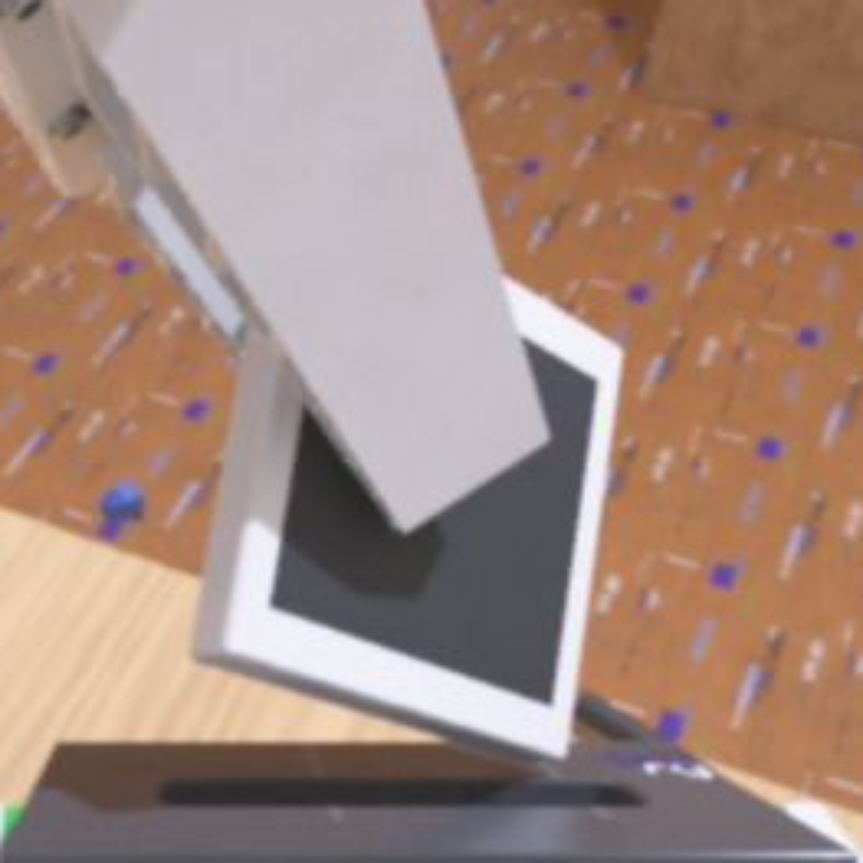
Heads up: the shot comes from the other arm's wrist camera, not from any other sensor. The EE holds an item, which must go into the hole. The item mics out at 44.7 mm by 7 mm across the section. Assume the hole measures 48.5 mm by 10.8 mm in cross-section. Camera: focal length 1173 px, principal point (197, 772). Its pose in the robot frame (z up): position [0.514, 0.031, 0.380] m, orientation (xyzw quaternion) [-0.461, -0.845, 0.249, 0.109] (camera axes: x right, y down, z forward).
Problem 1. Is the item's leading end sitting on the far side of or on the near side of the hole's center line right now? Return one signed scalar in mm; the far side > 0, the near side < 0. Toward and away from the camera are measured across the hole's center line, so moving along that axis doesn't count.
-2.4

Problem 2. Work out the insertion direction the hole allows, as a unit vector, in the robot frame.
[0.60, 0.36, -0.72]

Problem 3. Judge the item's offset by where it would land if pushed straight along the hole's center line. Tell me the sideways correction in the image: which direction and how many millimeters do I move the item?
Right, 1.2 mm

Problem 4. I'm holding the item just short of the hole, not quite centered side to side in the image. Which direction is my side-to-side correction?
Rightward.

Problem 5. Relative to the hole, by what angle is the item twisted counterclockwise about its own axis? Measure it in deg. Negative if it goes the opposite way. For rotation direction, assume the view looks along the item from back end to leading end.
31

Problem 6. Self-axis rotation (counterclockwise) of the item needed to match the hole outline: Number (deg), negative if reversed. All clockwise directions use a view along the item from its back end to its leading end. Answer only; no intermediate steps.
-31

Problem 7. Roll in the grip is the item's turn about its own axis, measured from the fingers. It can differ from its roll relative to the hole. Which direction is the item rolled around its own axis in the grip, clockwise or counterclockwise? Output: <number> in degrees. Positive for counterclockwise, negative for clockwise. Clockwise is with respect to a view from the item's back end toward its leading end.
29

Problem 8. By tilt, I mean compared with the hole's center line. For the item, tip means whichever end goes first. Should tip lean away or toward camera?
away

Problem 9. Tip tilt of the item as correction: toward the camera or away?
As correction, the tip should be tilted 22° away from the camera.

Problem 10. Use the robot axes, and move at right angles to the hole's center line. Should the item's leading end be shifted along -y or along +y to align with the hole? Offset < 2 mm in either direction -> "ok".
ok

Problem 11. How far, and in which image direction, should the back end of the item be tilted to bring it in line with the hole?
6° to the left

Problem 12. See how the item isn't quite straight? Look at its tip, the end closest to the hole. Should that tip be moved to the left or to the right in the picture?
Right

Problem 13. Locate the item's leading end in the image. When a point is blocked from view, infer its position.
(390, 714)

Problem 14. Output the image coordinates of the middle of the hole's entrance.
(398, 791)

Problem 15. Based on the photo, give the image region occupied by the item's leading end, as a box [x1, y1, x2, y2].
[189, 654, 562, 762]

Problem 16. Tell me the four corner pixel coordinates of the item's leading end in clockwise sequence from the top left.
(189, 660), (226, 654), (562, 761), (518, 762)

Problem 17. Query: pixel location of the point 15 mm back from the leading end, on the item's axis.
(413, 569)

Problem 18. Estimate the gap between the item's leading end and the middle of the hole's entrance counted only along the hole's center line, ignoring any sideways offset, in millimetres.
8.4 mm

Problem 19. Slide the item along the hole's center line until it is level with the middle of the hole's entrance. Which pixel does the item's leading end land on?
(386, 797)

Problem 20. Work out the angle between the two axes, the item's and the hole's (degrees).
23°
